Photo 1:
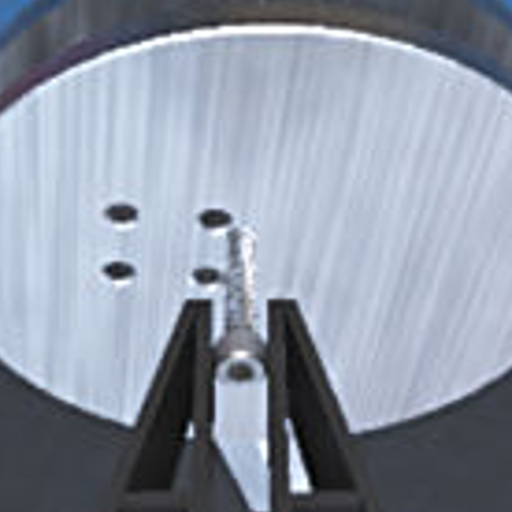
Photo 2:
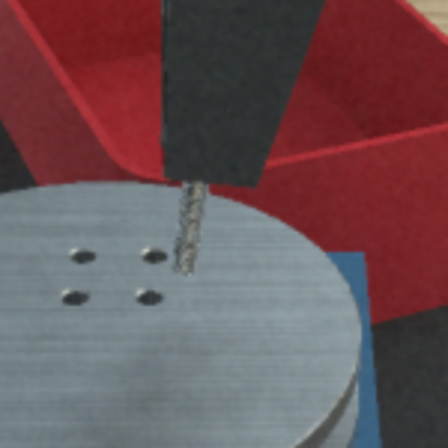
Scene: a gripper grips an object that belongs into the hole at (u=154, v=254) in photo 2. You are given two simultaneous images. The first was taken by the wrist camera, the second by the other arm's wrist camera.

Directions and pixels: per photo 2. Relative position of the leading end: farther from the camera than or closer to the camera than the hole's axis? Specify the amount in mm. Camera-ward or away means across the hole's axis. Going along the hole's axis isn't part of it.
15.8 mm closer
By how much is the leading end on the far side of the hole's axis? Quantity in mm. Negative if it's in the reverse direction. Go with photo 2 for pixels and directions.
-15.8
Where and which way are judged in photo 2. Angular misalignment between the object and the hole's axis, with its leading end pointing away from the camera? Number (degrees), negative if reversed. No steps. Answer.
0
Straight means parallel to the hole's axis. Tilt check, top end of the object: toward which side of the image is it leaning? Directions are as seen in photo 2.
Right
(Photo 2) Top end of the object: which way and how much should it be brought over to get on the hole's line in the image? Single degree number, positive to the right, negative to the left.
-10°
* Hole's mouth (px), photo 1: [121, 216]
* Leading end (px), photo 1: [240, 237]
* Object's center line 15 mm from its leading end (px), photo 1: [240, 320]
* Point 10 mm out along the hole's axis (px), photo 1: [117, 275]
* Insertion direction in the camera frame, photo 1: [-0.01, -0.75, 0.66]
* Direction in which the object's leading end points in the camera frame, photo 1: [-0.01, -0.63, 0.78]
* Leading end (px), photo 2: [183, 269]
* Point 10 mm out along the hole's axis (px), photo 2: [151, 206]
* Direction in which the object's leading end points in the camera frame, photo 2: [-0.20, 0.79, 0.58]
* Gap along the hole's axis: 7.6 mm
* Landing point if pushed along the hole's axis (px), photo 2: [185, 306]
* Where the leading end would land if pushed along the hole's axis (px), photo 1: [240, 192]
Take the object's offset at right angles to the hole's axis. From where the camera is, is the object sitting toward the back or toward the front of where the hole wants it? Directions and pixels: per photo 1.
front
